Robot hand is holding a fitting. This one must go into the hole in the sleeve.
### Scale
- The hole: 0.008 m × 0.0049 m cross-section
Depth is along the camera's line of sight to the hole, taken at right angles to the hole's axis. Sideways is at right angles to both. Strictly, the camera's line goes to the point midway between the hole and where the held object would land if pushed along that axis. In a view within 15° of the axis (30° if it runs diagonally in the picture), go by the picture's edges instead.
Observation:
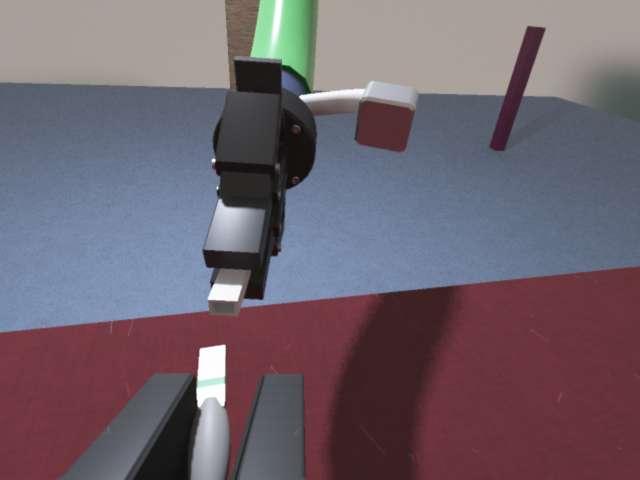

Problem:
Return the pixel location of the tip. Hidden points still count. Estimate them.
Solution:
(213, 351)

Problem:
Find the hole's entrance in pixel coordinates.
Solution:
(223, 307)

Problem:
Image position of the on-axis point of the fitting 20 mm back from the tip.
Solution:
(211, 411)

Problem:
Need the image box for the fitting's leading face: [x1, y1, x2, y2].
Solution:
[200, 344, 226, 357]

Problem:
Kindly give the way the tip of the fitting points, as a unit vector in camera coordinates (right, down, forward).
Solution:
[-0.20, -0.55, 0.81]

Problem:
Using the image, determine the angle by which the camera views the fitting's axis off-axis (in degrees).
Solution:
48

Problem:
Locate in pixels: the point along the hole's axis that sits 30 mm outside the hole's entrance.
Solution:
(200, 374)

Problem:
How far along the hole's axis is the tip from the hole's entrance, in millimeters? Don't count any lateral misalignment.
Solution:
26.2 mm

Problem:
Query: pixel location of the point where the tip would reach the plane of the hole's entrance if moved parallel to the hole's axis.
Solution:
(232, 295)

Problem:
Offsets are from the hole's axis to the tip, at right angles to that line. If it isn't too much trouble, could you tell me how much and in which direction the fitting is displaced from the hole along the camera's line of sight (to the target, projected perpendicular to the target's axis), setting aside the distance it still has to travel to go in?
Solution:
6.7 mm toward the camera

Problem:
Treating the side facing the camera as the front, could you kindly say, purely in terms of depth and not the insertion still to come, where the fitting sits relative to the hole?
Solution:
In front of it

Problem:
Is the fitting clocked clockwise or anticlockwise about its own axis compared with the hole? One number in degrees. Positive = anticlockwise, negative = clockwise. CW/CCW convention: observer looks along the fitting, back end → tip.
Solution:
+4

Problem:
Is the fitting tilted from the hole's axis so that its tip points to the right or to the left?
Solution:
Left

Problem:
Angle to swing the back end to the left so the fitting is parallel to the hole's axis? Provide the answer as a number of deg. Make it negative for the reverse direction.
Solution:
+12
